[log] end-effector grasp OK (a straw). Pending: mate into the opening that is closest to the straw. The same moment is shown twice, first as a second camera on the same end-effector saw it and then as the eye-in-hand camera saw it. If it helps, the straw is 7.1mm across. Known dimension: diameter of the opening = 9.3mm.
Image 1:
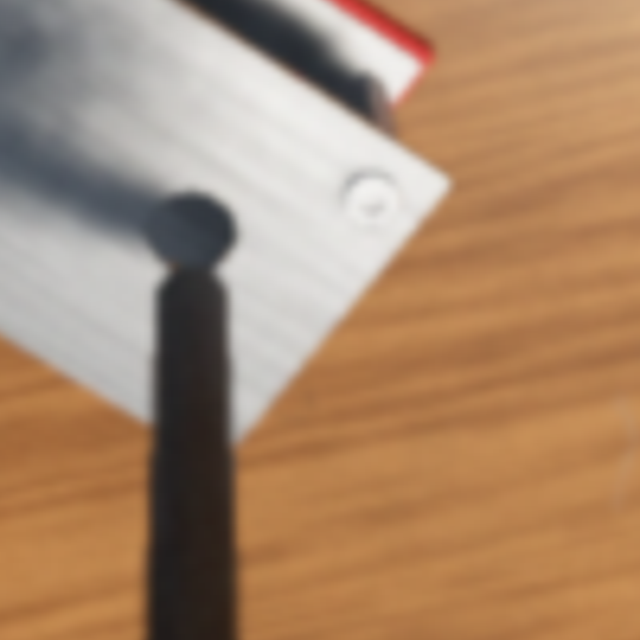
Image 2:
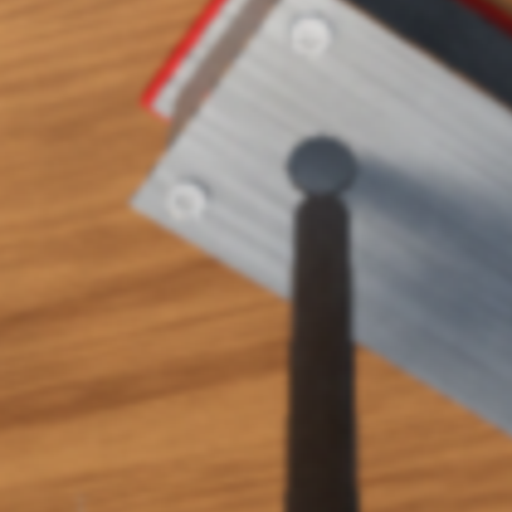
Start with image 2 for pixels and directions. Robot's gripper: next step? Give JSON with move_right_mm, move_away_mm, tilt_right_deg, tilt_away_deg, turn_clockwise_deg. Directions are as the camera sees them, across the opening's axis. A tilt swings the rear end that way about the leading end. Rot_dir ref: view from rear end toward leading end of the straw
{"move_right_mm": 0.0, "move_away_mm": 0.0, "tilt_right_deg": 0, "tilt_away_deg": 0, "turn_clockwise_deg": 0}
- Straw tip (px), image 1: (191, 298)
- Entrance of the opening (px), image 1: (191, 232)
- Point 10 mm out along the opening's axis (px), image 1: (191, 280)
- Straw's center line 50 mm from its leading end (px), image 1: (191, 629)
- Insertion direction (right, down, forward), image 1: [0.00, -0.35, 0.94]
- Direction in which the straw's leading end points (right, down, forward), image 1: [0.00, -0.35, 0.94]
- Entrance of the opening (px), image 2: (321, 167)
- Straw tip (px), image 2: (321, 217)
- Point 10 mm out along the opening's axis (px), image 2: (321, 203)
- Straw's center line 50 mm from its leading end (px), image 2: (321, 473)
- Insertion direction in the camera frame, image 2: [0.00, -0.35, 0.94]
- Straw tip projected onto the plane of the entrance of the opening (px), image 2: (321, 167)
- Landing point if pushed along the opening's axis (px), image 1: (191, 232)
